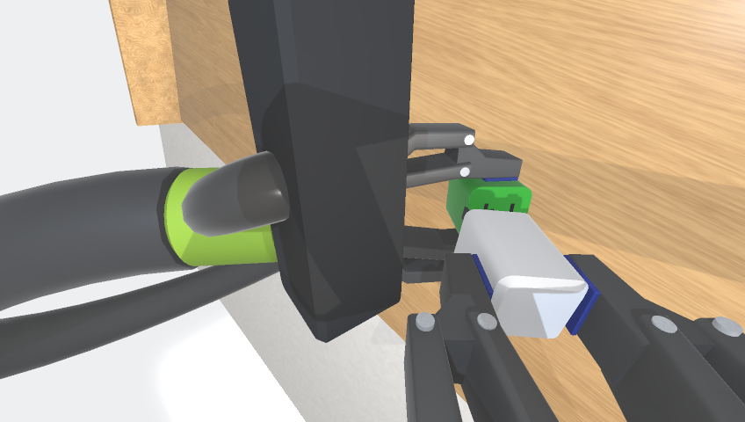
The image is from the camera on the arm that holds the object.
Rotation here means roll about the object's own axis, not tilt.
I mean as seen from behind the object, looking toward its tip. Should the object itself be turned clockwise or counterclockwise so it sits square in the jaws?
Counterclockwise
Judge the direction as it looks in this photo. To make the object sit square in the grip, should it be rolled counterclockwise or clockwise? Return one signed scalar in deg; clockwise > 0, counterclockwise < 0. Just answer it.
-5
